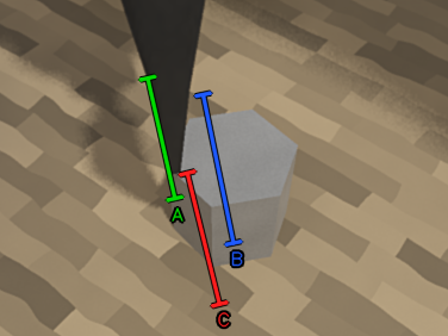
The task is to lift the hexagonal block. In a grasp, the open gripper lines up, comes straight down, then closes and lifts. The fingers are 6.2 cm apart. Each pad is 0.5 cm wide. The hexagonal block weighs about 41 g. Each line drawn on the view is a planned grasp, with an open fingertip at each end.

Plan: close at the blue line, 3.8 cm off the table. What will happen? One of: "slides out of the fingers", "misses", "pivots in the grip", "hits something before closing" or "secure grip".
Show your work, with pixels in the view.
Open fingertips: (203, 94) and (233, 243)
Way in: clear.
Between the pads: nothing. They close 0.2 cm short of it.
Answer: misses
